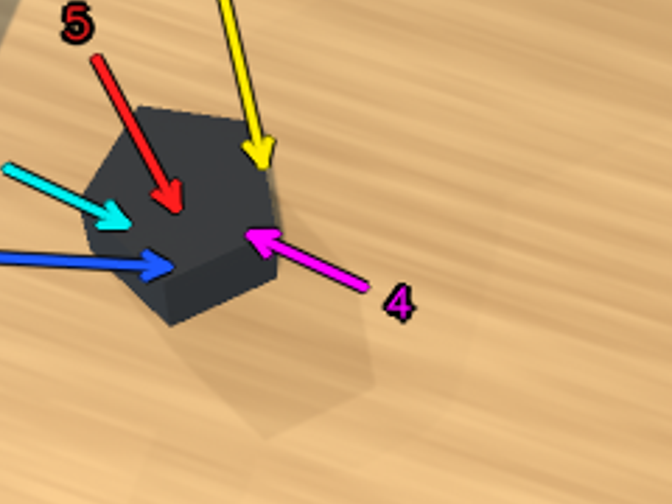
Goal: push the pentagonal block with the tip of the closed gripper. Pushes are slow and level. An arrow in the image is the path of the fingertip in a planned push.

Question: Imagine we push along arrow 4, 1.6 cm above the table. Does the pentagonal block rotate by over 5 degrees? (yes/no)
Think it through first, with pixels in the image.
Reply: The push goes from (364, 287) to (251, 234).
In the image, it goes mostly left.
The center of mass is at (185, 212). Projected to the push's height, it's at (184, 202).
The push's line passes through the center of mass.
Pushing left, through the center of mass, slides it with almost no turn.
Answer: no
